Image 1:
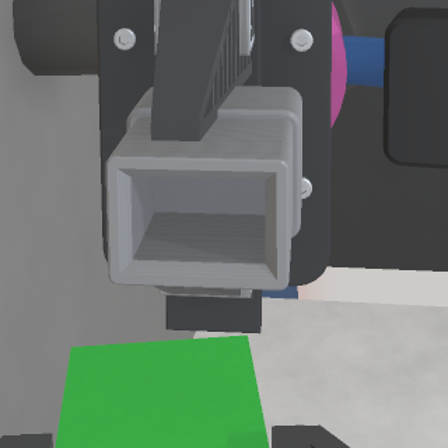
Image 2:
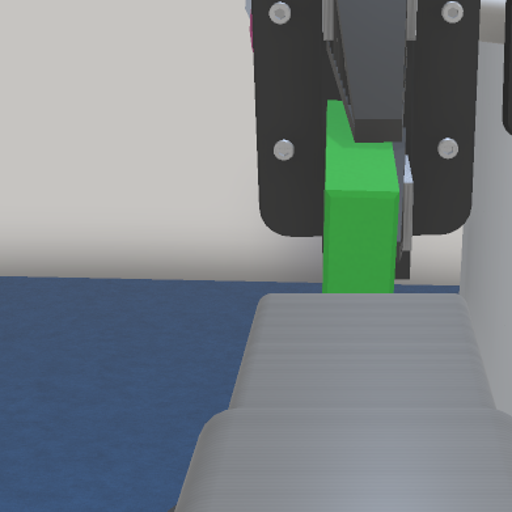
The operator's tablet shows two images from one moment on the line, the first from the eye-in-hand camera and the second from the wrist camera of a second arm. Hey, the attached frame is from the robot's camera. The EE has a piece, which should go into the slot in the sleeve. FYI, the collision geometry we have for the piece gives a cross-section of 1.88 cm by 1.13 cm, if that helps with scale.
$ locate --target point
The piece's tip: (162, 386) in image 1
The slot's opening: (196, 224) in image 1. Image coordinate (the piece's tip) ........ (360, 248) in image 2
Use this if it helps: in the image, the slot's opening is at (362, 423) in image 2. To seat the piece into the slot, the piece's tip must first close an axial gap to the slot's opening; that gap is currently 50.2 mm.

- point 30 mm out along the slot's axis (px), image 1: (170, 304)
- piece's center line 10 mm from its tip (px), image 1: (163, 439)
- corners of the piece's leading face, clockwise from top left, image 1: (79, 349), (239, 338), (243, 421), (86, 432)
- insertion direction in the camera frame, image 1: [0.12, -0.15, 0.98]
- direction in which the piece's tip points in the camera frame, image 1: [-0.04, -0.17, 0.98]
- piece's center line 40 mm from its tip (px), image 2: (354, 152)
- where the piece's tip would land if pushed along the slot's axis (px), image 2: (359, 405)
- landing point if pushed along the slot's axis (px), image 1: (209, 226)
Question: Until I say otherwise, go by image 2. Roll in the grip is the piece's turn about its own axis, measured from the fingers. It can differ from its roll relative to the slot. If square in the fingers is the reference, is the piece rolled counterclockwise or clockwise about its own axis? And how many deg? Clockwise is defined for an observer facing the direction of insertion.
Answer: counterclockwise, 2°
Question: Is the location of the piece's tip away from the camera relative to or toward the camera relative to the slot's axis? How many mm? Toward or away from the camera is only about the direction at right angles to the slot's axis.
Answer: toward, 1.9 mm
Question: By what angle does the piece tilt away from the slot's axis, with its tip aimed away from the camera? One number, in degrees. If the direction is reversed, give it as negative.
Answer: +9
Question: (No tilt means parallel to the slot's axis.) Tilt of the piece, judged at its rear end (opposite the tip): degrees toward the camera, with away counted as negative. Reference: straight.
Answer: 9°
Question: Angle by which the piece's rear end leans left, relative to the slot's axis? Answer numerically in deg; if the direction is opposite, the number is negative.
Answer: +2
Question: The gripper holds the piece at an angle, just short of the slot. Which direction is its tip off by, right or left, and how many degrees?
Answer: Right, 2 degrees
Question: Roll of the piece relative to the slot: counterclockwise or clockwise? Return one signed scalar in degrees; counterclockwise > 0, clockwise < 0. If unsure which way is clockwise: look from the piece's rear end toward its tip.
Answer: +2
